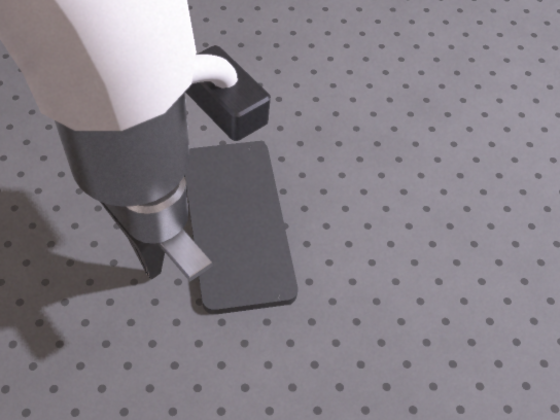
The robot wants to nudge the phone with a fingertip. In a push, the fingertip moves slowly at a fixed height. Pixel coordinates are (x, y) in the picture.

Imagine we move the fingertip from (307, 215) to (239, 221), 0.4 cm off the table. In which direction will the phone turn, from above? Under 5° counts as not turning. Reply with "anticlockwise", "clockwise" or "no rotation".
no rotation
